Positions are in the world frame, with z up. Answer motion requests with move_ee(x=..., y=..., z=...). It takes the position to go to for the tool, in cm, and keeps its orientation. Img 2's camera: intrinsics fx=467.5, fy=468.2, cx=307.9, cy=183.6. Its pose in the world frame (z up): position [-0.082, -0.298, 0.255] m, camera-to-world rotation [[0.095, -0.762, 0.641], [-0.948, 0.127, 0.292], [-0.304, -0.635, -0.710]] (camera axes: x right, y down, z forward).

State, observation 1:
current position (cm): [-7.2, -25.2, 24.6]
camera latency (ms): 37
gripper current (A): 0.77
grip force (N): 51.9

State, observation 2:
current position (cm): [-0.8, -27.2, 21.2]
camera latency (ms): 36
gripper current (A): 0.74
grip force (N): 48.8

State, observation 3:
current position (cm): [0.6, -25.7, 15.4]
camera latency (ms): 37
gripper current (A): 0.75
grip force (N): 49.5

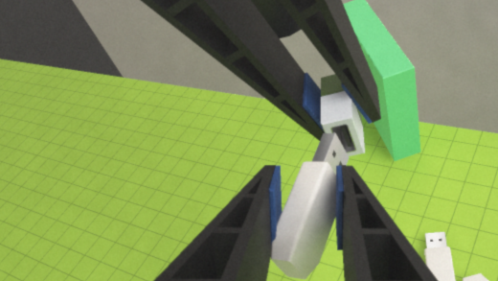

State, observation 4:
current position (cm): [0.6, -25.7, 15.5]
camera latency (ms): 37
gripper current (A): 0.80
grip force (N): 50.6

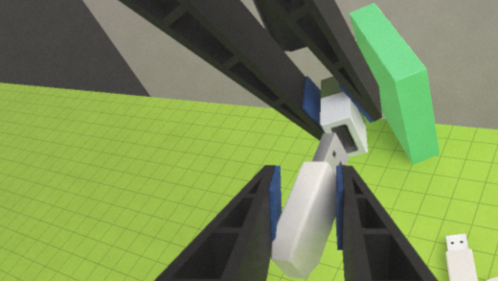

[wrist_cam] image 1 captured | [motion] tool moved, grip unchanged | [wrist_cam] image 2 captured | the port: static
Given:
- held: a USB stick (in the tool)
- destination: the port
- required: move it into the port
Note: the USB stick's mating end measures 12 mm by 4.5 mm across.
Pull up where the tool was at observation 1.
[-7.2, -25.2, 24.6]
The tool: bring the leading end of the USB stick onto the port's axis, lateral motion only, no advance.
move_ee(x=0.6, y=-25.9, z=15.1)
